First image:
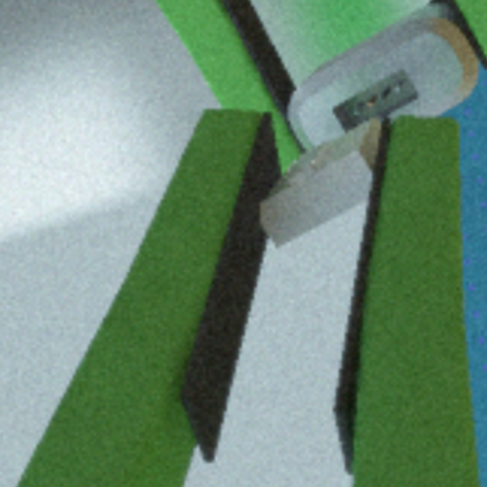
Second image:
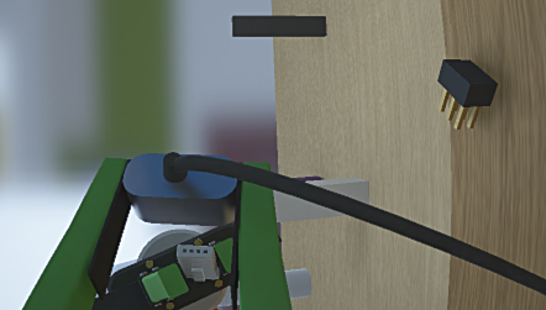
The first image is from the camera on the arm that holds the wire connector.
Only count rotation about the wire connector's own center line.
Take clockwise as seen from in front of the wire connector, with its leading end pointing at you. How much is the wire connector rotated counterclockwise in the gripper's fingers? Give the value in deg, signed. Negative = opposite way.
-31
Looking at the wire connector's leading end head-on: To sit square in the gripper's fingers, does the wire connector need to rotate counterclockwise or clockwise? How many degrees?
Counterclockwise, 31°
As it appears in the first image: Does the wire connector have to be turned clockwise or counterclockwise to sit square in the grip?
Clockwise
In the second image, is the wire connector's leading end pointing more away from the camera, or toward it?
Toward
